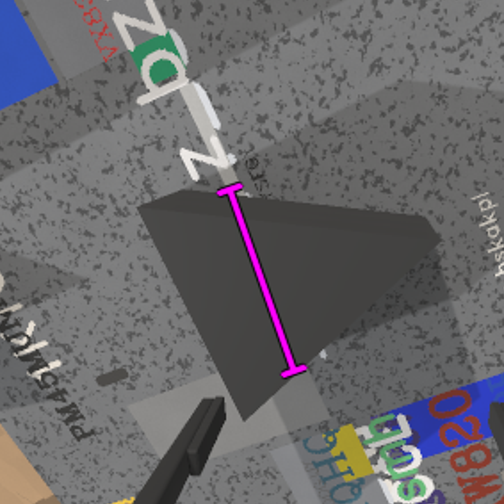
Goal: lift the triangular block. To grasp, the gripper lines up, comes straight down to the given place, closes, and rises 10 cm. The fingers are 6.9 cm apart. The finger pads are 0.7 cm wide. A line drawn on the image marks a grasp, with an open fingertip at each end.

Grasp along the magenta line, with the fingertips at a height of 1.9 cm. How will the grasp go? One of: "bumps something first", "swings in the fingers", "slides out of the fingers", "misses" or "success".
success
